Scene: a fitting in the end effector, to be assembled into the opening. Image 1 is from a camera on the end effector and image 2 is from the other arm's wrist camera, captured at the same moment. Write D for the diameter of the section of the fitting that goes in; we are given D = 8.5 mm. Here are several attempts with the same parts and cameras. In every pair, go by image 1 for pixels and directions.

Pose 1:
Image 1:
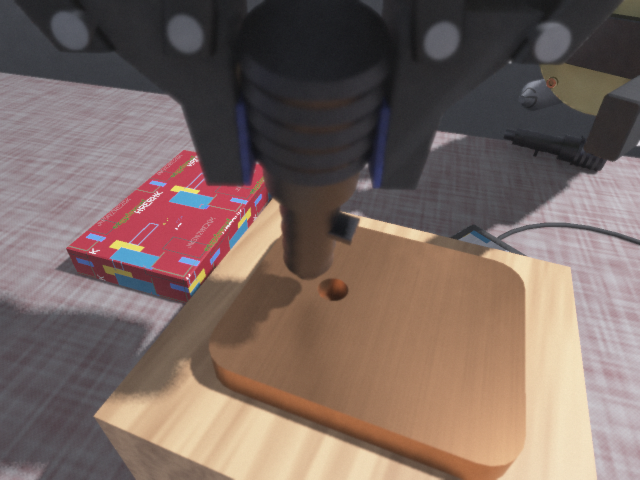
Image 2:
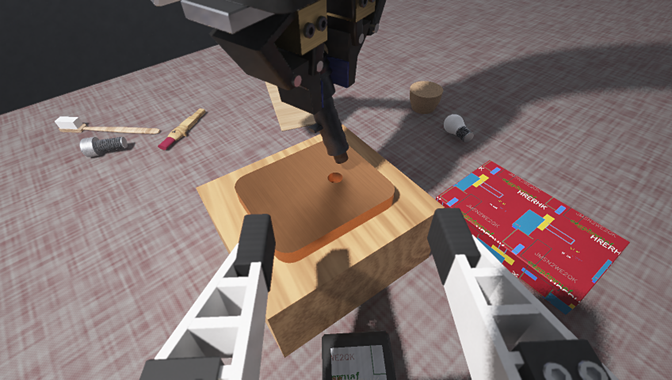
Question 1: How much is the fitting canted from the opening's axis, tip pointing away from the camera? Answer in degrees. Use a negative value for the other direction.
19.2

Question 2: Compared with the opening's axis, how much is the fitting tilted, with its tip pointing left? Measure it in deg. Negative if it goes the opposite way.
1.4

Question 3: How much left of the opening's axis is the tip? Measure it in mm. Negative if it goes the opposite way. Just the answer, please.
7.6

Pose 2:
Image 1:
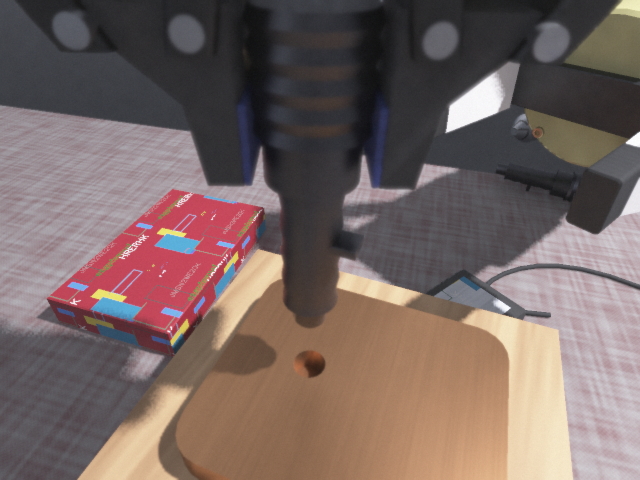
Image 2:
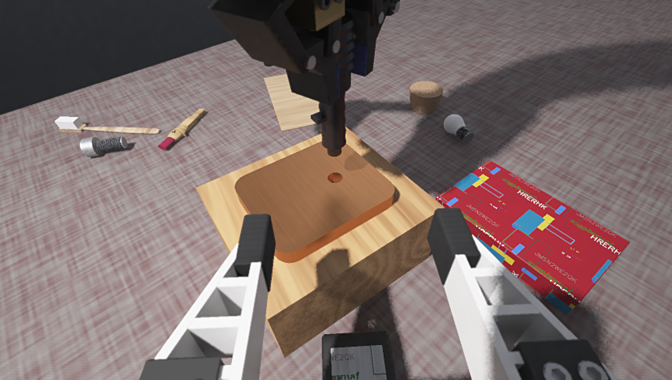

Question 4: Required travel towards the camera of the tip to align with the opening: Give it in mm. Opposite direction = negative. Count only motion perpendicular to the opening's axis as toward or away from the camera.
0.2

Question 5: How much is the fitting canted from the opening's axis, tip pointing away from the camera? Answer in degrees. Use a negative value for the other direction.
0.1

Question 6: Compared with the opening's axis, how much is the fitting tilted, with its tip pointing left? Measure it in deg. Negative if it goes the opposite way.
0.2

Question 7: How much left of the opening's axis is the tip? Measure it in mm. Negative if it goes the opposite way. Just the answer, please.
0.1
